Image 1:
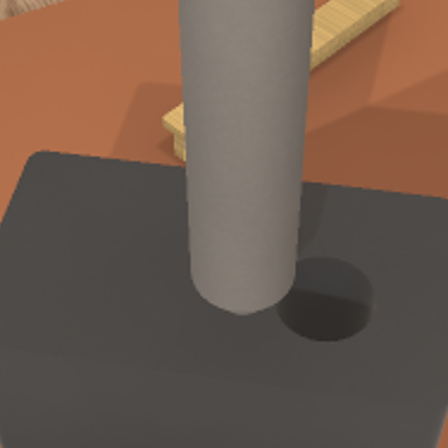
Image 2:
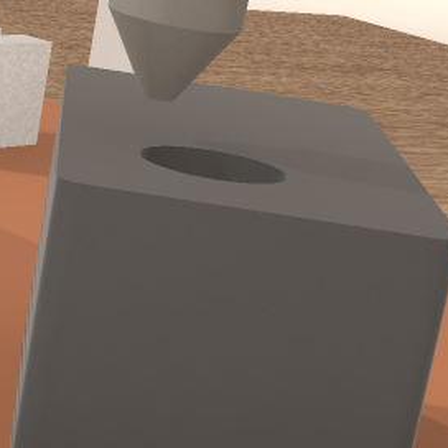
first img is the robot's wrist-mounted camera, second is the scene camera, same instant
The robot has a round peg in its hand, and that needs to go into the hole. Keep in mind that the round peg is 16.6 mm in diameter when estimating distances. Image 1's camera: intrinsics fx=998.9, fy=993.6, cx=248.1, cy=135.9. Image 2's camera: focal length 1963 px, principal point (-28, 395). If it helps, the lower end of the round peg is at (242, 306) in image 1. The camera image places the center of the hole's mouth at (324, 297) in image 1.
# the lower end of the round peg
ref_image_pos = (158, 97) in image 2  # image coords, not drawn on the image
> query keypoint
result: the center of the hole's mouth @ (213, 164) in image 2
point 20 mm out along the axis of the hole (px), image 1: (331, 226)
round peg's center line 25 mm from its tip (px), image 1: (243, 207)
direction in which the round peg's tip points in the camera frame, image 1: [-0.01, 0.71, 0.70]
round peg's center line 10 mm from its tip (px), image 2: (175, 17)
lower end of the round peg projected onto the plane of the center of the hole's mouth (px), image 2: (151, 134)
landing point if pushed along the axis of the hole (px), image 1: (242, 321)
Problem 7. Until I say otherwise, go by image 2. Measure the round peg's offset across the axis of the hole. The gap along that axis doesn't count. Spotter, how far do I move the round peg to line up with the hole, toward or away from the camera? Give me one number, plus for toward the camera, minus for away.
+13 mm
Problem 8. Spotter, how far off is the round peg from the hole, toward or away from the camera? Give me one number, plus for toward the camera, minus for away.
-13 mm
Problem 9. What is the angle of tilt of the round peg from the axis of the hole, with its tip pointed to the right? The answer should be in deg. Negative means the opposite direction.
-2
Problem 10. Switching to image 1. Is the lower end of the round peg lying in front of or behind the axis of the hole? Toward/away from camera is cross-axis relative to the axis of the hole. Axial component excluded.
in front
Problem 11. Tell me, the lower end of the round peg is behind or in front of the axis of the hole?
in front
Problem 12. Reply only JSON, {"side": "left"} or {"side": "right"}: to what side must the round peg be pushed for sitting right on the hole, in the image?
{"side": "right"}
